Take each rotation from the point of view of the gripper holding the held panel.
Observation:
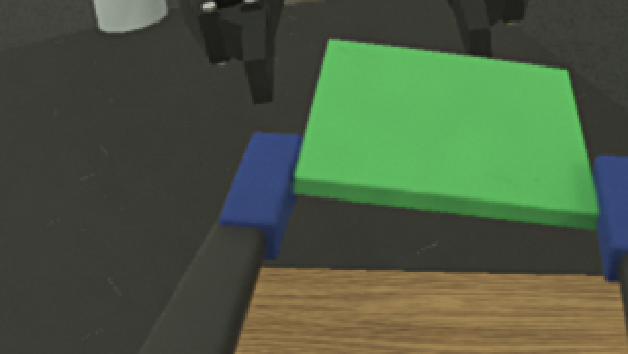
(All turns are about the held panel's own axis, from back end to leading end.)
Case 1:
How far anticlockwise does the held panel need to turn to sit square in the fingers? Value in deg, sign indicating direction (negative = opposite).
5
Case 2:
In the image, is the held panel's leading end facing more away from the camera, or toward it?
Away
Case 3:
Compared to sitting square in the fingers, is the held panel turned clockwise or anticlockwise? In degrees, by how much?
5 degrees clockwise
